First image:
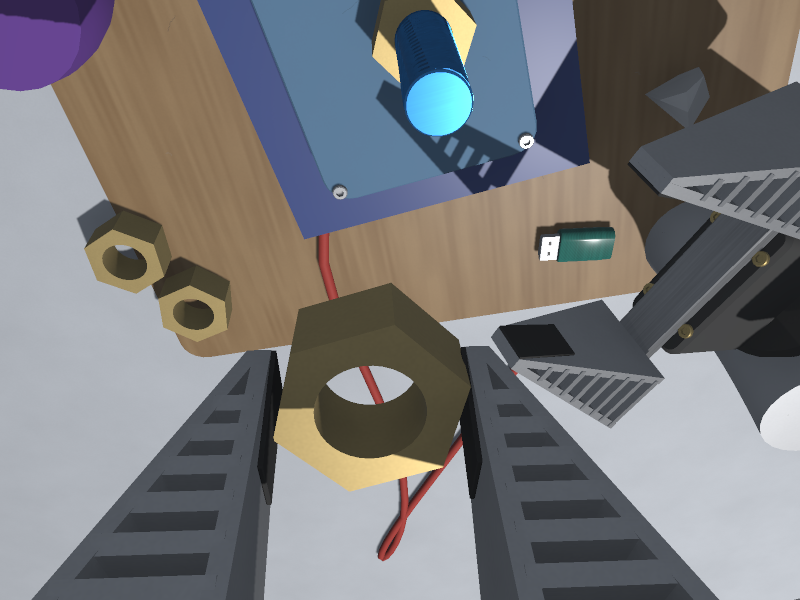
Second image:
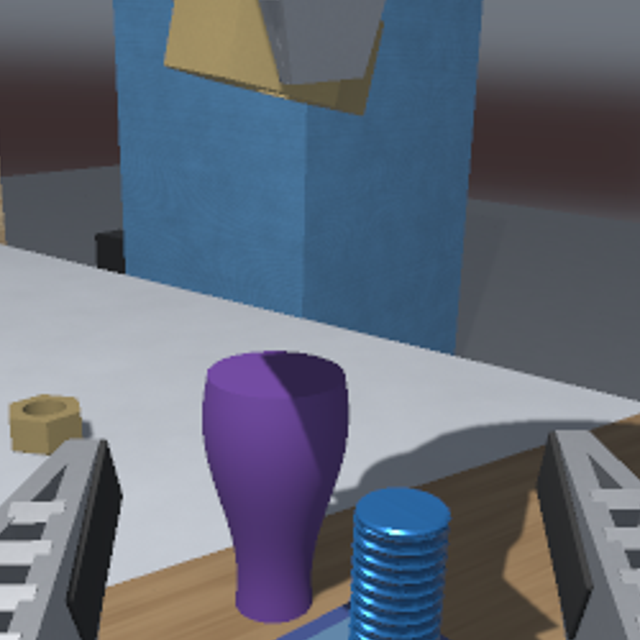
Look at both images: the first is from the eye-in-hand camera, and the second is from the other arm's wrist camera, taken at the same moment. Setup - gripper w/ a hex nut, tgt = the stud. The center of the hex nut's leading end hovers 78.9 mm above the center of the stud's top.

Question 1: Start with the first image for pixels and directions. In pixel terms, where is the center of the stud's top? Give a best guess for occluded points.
x=439, y=104

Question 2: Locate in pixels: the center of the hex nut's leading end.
x=369, y=363

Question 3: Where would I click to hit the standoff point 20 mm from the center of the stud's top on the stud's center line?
x=446, y=135

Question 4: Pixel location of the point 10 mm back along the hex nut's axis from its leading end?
x=370, y=391

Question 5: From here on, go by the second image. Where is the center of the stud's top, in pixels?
x=402, y=508

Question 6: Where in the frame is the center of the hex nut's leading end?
x=266, y=92

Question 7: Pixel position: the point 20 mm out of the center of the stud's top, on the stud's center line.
x=408, y=417

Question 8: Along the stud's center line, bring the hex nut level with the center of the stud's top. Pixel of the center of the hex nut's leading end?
x=264, y=485

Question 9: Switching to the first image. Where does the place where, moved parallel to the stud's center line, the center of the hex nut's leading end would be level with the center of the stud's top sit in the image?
x=366, y=176

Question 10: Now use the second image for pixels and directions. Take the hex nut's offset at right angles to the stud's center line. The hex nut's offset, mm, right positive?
-29 mm

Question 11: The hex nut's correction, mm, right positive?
29 mm

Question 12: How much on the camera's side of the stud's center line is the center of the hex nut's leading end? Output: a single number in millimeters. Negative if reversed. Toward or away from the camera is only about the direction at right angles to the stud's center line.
-8

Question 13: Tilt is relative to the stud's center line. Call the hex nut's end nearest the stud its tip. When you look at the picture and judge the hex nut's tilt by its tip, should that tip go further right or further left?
The tip should go further right.

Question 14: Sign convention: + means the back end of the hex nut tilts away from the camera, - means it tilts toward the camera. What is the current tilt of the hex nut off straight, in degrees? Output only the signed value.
+5
